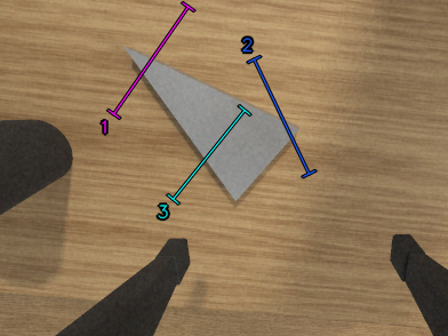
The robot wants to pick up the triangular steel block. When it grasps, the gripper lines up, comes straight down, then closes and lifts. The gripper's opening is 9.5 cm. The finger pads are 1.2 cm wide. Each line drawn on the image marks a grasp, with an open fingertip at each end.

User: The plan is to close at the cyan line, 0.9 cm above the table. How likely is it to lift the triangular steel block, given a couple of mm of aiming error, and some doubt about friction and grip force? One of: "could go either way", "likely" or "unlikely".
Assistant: unlikely
